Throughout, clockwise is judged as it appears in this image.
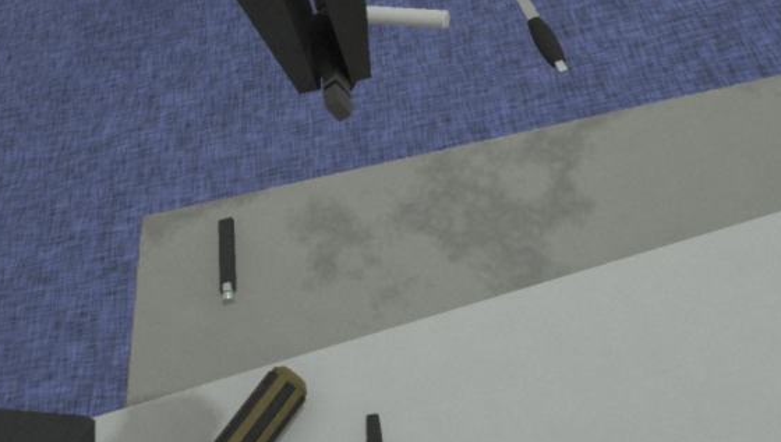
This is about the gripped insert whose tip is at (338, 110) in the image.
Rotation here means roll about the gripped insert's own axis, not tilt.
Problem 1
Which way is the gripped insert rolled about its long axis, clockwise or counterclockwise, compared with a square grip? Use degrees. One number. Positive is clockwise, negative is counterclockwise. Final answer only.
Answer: -22.2
